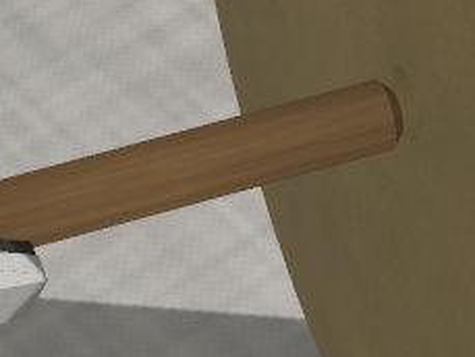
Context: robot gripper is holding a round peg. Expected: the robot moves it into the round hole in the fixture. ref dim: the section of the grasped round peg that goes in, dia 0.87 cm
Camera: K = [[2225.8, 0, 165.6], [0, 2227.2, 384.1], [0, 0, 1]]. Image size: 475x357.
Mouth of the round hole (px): (406, 103)

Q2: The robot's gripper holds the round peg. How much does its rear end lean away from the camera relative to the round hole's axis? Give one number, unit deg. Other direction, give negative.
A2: 1

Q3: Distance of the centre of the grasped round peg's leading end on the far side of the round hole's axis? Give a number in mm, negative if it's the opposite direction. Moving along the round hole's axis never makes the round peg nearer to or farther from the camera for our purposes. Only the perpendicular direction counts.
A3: 0.7

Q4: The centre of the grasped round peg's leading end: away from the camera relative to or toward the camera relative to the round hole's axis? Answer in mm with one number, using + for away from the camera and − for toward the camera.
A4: 0.7
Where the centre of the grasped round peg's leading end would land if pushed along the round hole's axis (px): (405, 108)
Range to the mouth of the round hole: 26.9 cm
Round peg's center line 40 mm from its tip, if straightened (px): (73, 193)
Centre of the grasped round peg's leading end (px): (394, 111)
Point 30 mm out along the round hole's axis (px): (166, 164)
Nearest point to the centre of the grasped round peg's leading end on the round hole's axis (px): (394, 106)

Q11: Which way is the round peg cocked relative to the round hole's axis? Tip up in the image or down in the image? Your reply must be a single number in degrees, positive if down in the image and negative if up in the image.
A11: -1
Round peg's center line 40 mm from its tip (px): (73, 198)
